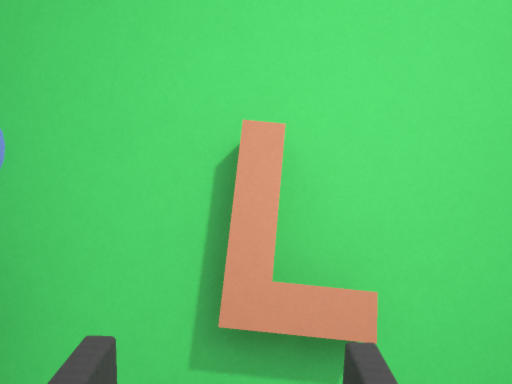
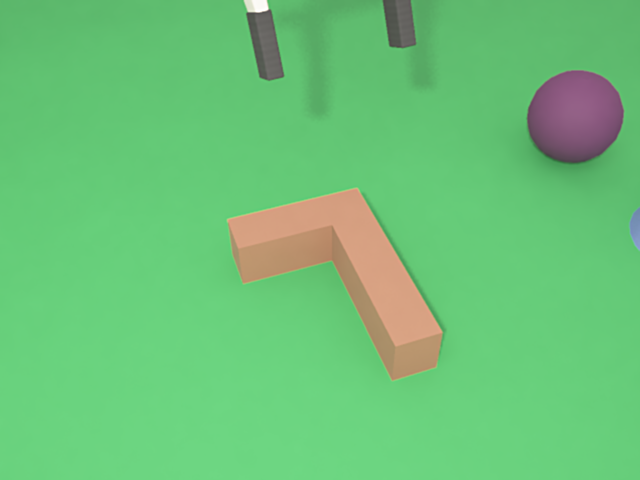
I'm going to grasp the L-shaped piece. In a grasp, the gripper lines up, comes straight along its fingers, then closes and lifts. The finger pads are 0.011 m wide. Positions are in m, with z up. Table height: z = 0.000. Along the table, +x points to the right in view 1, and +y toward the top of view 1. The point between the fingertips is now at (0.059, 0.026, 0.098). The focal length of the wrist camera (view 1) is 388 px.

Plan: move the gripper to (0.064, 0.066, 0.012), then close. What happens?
It's held firmly, and lifts cleanly.

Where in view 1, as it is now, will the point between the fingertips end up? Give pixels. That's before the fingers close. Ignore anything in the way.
(248, 246)

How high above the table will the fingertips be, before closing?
0.012 m
